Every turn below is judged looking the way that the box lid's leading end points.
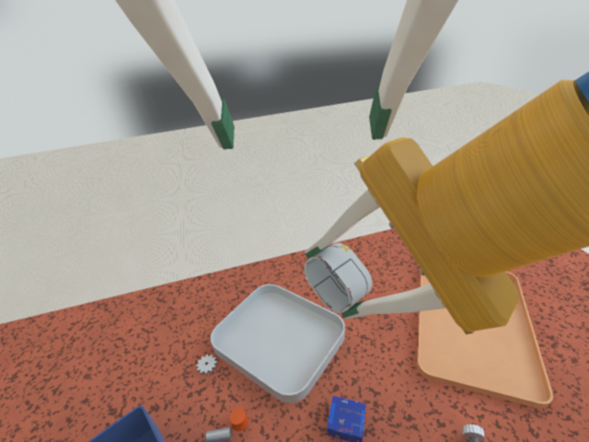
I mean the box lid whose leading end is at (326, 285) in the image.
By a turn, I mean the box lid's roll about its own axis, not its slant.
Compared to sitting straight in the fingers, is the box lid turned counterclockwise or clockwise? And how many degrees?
8° clockwise
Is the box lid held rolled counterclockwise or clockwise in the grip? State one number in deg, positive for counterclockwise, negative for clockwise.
-8
